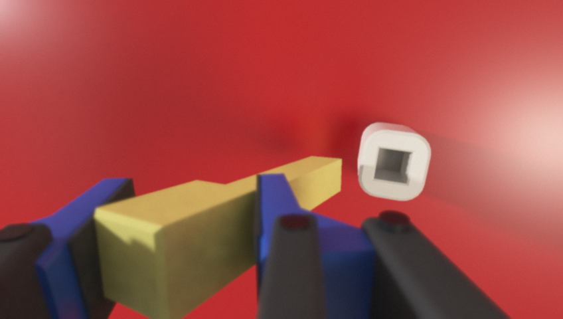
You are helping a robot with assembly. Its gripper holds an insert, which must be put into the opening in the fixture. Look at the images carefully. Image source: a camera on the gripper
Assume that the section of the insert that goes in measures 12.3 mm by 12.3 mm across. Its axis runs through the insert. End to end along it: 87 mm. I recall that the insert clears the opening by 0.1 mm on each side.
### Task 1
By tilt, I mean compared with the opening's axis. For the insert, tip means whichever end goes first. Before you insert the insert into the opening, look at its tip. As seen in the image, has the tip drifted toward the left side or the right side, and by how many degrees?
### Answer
The right side, 18 degrees
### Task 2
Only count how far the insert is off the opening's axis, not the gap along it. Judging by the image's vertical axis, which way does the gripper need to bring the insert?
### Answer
Up
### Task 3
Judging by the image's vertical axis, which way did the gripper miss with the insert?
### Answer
Down
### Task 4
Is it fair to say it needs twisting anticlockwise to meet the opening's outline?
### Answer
No
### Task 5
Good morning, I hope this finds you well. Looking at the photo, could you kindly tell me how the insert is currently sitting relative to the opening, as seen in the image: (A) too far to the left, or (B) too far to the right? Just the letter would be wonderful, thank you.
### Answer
A
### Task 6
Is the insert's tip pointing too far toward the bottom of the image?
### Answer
Yes
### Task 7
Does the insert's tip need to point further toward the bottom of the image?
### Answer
No
